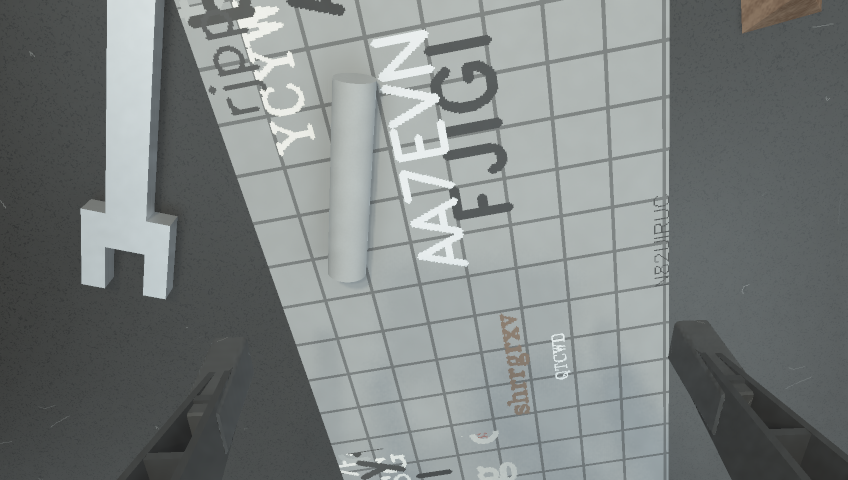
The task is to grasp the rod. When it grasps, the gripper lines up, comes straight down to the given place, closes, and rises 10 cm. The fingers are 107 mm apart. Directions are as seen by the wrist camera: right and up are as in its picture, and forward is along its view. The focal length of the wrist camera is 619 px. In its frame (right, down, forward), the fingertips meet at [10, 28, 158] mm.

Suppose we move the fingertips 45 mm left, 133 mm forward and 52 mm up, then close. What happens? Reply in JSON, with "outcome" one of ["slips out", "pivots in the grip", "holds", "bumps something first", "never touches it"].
{"outcome": "holds"}

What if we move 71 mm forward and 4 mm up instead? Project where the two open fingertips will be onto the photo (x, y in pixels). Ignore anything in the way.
[304, 309] and [594, 299]

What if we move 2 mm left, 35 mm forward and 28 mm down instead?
[276, 425] and [619, 412]
